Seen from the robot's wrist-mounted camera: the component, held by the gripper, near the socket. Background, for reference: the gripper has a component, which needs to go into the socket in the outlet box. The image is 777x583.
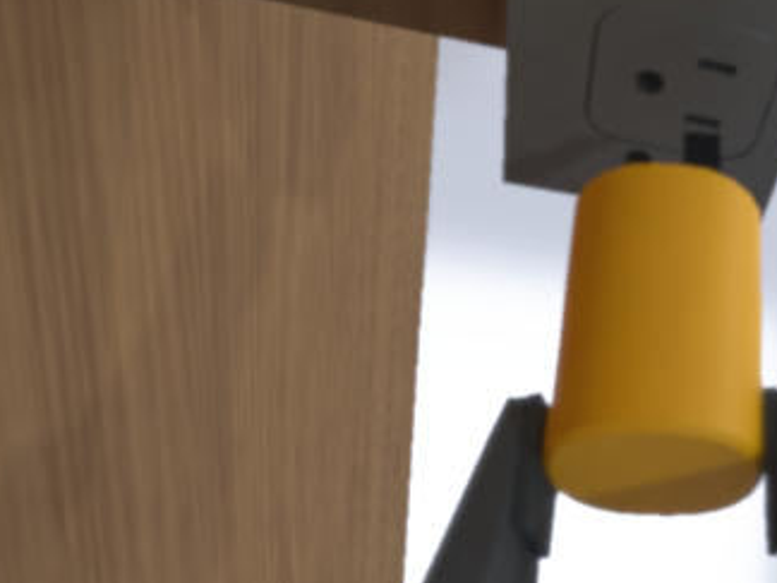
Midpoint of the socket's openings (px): [681, 89]
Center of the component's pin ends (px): [672, 159]
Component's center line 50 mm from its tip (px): [658, 408]
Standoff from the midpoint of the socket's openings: 13.2 mm
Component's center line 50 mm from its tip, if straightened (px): [656, 405]
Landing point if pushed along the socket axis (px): [675, 107]
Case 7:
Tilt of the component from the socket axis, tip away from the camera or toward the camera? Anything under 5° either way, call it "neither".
neither
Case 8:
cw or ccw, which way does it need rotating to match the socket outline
cw
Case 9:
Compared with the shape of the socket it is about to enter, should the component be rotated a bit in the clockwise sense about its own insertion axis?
Yes
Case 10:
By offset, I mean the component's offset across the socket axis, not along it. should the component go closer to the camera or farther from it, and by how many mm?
closer to the camera, 4.3 mm
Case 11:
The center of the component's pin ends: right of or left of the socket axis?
Left
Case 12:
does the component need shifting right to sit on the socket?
yes
